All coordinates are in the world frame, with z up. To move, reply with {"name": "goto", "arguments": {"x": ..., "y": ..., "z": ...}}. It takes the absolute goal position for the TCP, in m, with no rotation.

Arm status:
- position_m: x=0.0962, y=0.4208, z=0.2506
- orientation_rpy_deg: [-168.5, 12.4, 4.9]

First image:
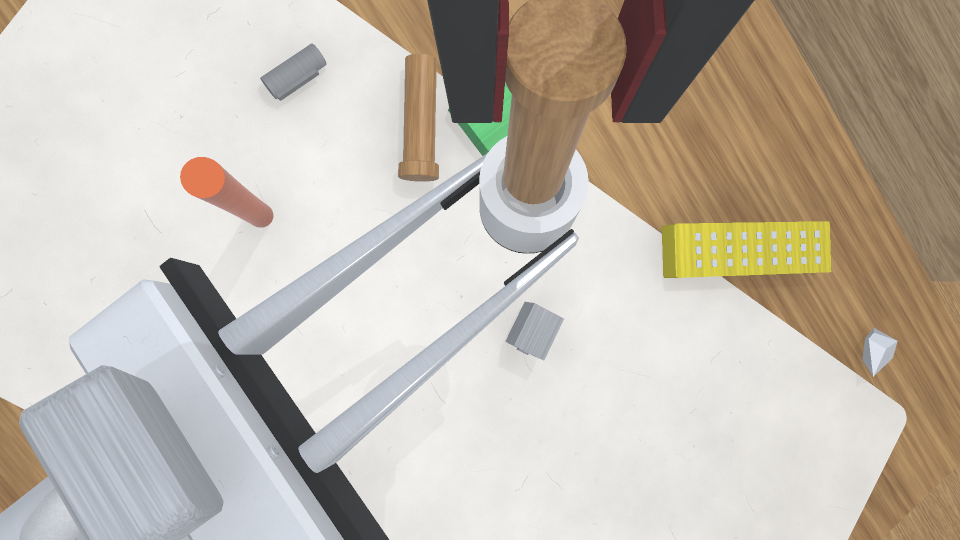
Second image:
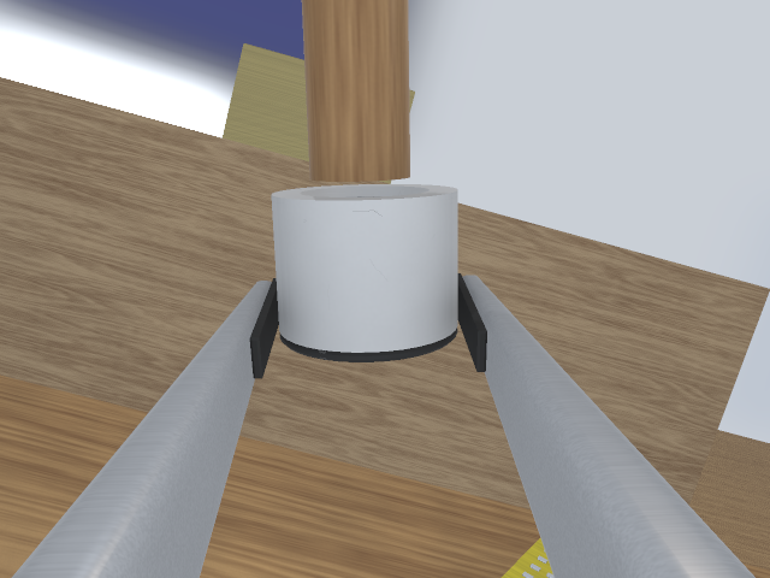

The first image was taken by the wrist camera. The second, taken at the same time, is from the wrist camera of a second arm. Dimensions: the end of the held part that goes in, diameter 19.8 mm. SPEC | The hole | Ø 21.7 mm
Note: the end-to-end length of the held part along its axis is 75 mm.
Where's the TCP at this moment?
x=0.0962, y=0.4208, z=0.2506
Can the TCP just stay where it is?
{"name": "goto", "arguments": {"x": 0.0962, "y": 0.4208, "z": 0.2506}}
